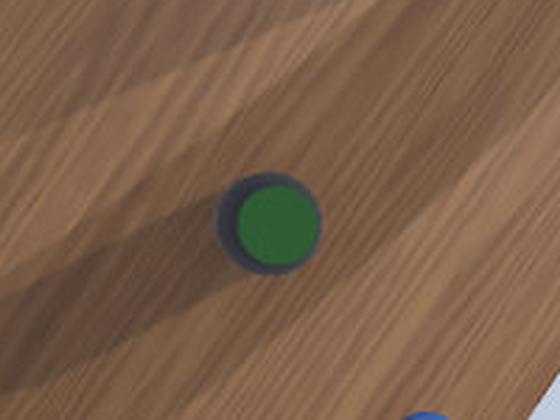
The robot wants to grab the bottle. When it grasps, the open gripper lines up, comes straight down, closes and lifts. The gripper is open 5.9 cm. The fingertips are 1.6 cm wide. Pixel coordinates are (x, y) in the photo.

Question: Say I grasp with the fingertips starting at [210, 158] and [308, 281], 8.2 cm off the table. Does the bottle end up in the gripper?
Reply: Yes.
